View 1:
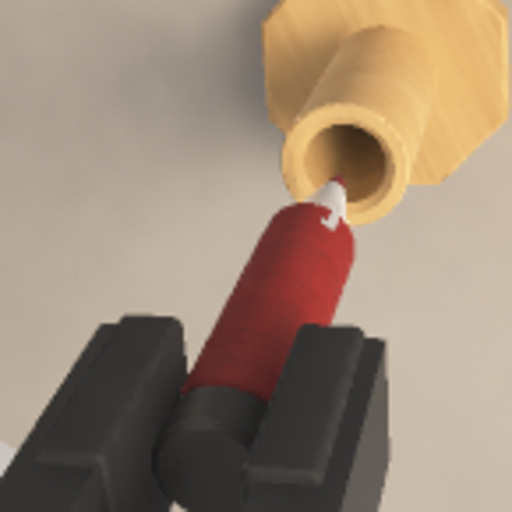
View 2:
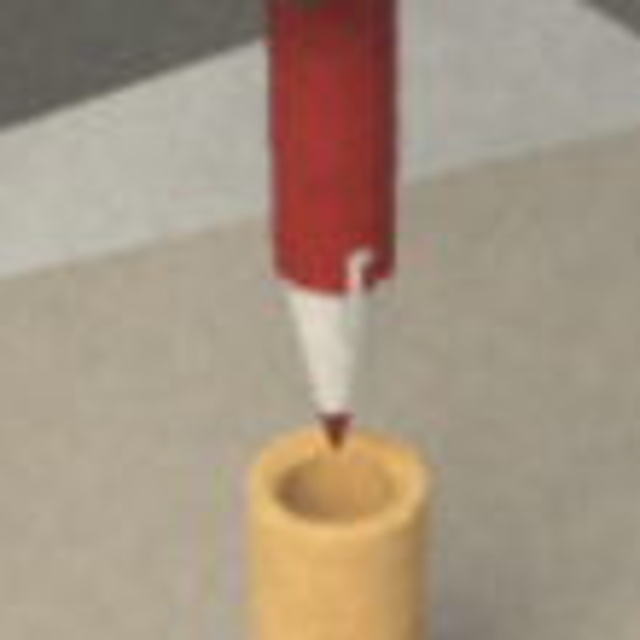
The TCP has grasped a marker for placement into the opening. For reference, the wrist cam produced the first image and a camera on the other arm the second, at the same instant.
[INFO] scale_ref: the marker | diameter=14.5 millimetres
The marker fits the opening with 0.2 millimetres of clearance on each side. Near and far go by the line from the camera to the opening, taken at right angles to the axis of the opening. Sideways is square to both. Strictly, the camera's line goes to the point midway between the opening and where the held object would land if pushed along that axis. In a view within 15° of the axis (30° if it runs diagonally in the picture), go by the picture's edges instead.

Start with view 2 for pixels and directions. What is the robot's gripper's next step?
It's lined up and straight, so slide it straight in.
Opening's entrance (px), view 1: (343, 167)
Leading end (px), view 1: (339, 178)
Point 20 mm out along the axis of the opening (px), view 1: (323, 213)
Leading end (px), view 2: (336, 447)
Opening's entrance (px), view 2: (337, 478)
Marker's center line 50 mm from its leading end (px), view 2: (332, 80)
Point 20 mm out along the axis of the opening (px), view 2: (336, 345)
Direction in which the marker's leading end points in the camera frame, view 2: [-0.03, 0.70, 0.72]
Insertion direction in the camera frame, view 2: [-0.03, 0.69, 0.72]
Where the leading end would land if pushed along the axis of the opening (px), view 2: (336, 477)
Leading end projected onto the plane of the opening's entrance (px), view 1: (343, 167)
